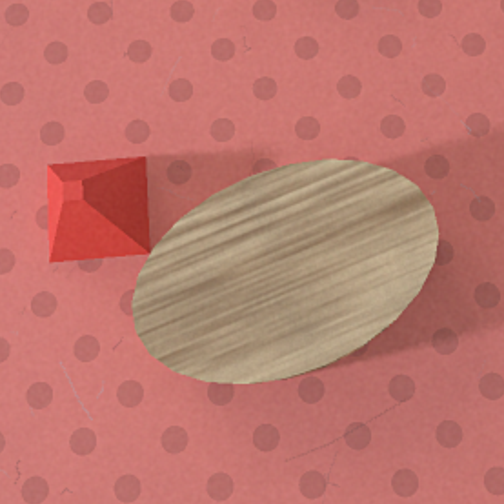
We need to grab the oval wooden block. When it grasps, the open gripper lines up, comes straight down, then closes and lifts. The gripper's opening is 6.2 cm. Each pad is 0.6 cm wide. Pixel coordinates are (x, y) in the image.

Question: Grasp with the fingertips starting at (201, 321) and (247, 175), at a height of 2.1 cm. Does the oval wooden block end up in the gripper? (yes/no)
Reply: no
